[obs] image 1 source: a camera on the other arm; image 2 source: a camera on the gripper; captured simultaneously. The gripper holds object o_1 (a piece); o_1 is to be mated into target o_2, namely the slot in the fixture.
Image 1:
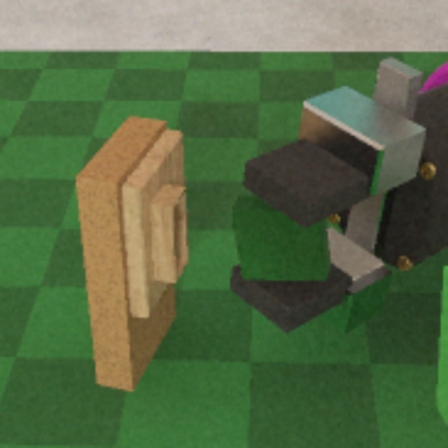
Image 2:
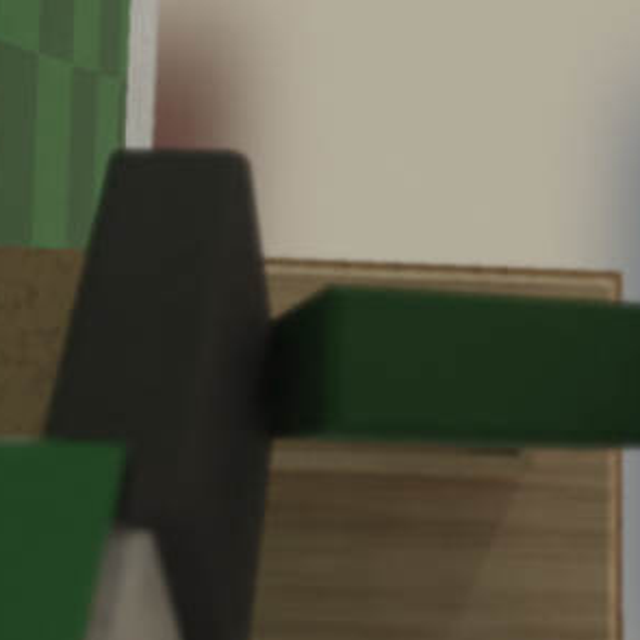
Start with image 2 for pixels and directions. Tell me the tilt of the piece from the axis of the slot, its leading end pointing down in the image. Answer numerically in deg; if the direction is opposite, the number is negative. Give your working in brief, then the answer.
Leading end at (424, 386)
20 mm back along its center line: (501, 372)
If it were straight, that would be at (454, 353)
The difference has a component of 17.3 px down in the image
At about 16.32 px/mm, that's 17.3 / 16.32 = 1.1 mm
Its rear end leans asin(1.1 / 20) = 3° that way, so its leading end points up in the image
Answer: -3
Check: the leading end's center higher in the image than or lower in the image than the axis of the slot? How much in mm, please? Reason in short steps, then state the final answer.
Leading end at (424, 386), slot at (381, 398)
Gap along the axis ≈ 17.9 mm
Pushed straight in, it lands at (405, 408)
Its miss has a component of 9.4 px down in the image
Scale that way ≈ 11.78 px/mm
Offset = 9.4 / 11.78 = 0.8 mm
Answer: lower, 0.8 mm
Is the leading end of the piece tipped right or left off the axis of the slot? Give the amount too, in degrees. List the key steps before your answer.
Leading end at (424, 386)
20 mm back along its center line: (501, 372)
If it were straight, that would be at (454, 353)
The difference has a component of 48.1 px right
At about 16.29 px/mm, that's 48.1 / 16.29 = 3.0 mm
Its rear end leans asin(3.0 / 20) = 9° that way, so its leading end points left
Answer: left, 9°
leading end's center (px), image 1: (239, 237)
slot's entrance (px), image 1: (180, 235)
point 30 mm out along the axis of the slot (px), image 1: (278, 251)
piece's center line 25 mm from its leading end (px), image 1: (324, 238)
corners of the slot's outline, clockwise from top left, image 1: (184, 193), (187, 260), (176, 277), (173, 209)
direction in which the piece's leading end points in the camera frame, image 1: [-0.95, 0.01, 0.30]
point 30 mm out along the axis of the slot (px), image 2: (410, 356)
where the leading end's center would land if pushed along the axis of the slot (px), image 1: (181, 228)
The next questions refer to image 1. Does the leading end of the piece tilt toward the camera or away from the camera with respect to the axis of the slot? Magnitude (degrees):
away, 3°
